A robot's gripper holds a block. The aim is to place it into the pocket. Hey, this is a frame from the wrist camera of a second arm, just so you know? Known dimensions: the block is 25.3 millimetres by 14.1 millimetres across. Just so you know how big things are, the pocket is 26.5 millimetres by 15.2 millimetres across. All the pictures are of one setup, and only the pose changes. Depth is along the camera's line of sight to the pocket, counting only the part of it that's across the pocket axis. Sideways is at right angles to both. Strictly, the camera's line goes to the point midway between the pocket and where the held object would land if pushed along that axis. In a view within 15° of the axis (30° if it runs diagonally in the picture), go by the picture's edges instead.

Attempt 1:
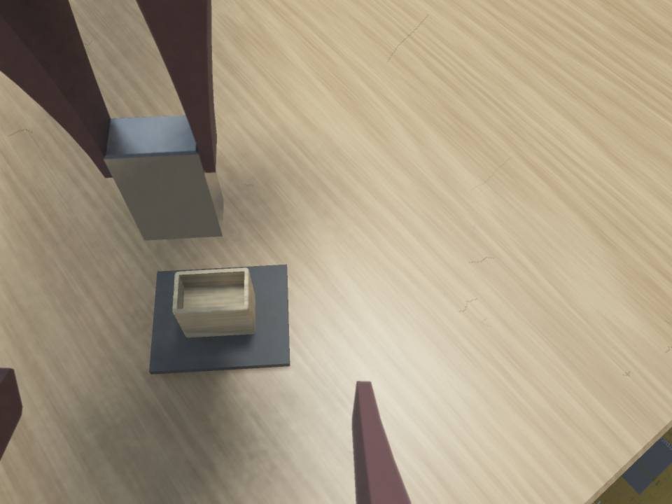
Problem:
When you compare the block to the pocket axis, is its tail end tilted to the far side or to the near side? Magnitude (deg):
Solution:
0°
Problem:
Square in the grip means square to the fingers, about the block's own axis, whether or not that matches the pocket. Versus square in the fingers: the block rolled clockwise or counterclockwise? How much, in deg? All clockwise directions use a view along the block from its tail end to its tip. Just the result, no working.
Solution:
0°
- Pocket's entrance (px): (211, 289)

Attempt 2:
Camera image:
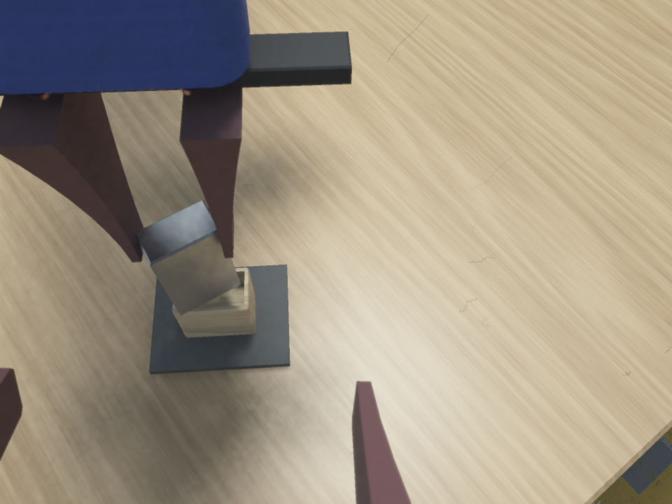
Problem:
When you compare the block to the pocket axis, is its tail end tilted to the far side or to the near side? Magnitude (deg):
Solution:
Near side, 2°
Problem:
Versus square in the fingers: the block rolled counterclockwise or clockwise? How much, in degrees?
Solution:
Counterclockwise, 27°
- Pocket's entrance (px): (211, 289)

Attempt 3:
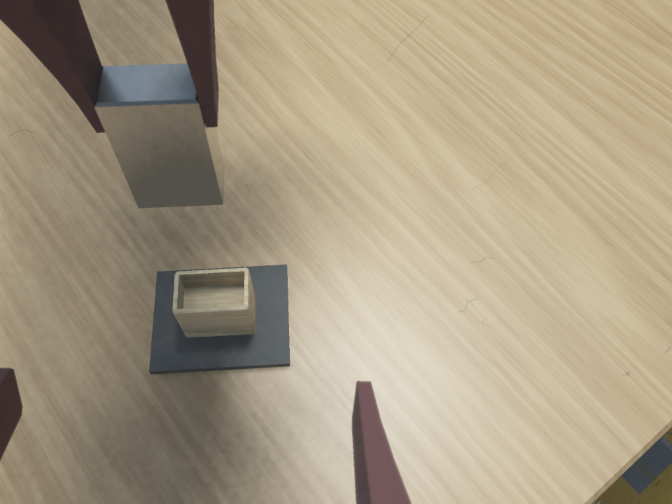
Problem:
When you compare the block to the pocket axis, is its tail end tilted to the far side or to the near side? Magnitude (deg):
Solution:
Far side, 1°
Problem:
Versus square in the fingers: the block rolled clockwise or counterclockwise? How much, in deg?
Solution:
0°
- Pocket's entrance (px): (211, 289)

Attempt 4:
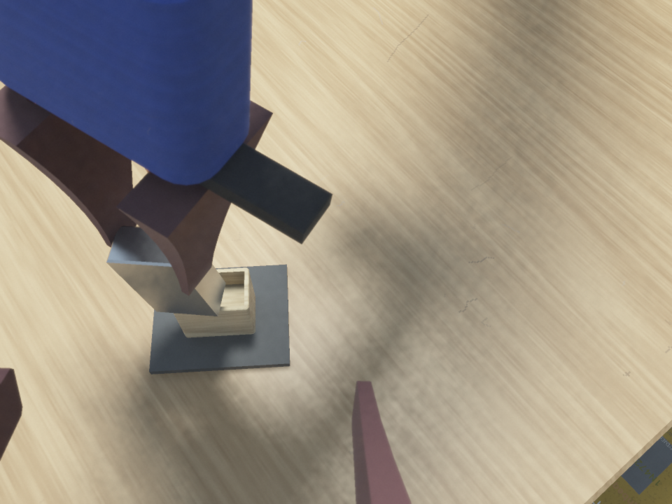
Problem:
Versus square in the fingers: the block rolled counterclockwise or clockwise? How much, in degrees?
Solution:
Counterclockwise, 23°
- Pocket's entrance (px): (211, 289)

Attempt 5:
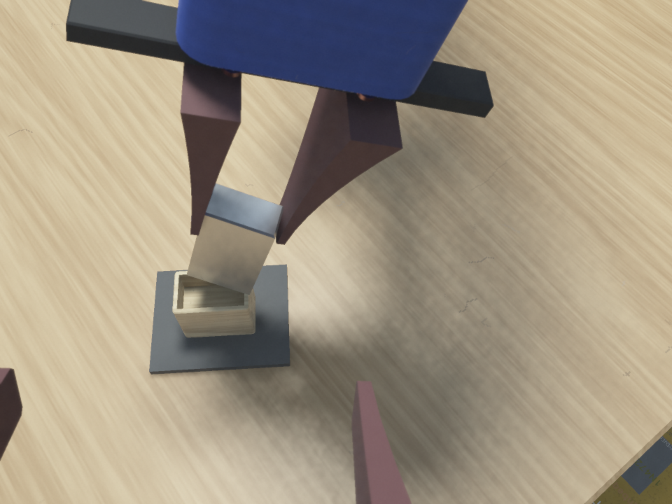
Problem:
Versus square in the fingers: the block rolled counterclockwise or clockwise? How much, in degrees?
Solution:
Clockwise, 15°
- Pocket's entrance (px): (211, 289)

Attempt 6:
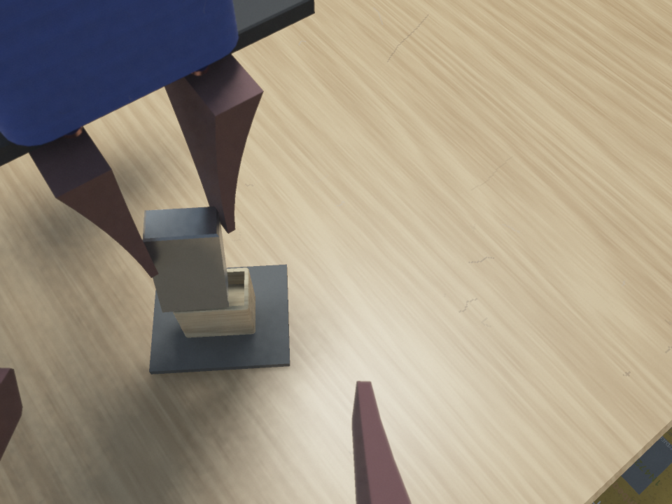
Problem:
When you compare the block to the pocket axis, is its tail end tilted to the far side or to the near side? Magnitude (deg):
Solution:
Far side, 7°
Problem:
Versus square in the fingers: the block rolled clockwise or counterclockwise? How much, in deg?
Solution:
Clockwise, 28°
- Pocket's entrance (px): (211, 289)

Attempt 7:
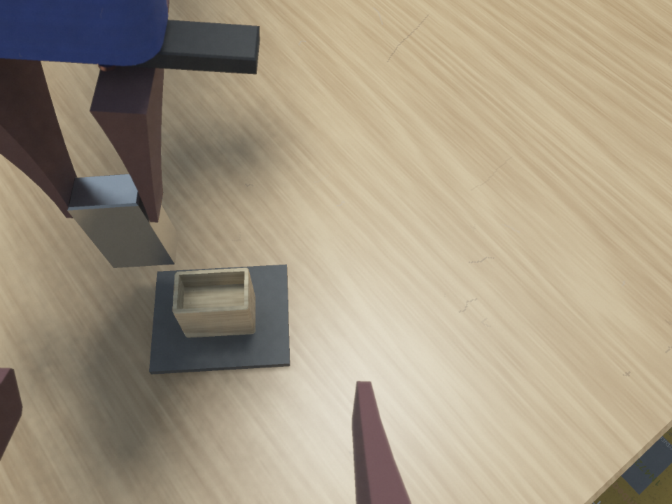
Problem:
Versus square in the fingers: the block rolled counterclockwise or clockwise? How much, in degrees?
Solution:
Counterclockwise, 2°
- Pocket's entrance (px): (211, 289)

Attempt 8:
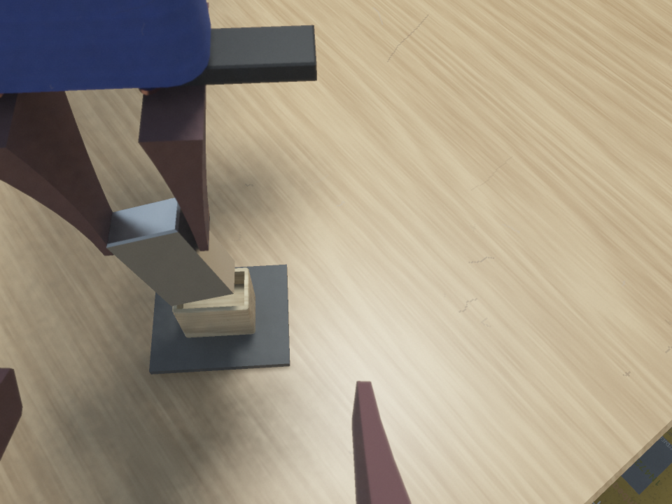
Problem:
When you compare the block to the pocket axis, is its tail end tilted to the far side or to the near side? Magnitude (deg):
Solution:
Far side, 9°
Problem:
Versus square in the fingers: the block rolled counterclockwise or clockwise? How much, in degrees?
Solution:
Clockwise, 1°
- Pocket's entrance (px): (211, 289)
